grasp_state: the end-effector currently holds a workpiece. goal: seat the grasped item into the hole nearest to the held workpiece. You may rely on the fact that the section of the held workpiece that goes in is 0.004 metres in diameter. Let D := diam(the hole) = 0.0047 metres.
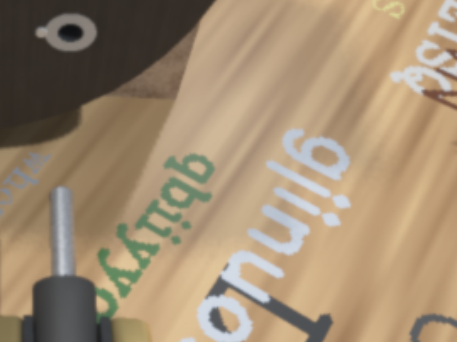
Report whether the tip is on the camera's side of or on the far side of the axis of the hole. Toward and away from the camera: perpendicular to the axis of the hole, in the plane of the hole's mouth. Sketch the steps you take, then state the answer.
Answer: Tip at (61, 190), hole at (70, 32)
Gap along the axis ≈ 28.4 mm
Pushed straight in, it lands at (64, 63)
Its miss has a component of 30.5 px away from the camera
Scale that way ≈ 3.83 px/mm
Offset = 30.5 / 3.83 = 8.0 mm
Answer: Far side

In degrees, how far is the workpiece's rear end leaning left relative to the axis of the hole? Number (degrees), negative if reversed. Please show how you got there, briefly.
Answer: Tip at (61, 190)
20 mm back along its center line: (64, 300)
If it were straight, that would be at (58, 299)
The difference has a component of 6.2 px right
At about 6.52 px/mm, that's 6.2 / 6.52 = 1.0 mm
Its rear end leans asin(1.0 / 20) = 3° that way, so its tip points left
Answer: -3

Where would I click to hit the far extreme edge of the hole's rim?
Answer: (70, 42)

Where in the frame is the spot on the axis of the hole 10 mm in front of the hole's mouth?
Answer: (69, 75)

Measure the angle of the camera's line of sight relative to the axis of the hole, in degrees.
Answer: 45°
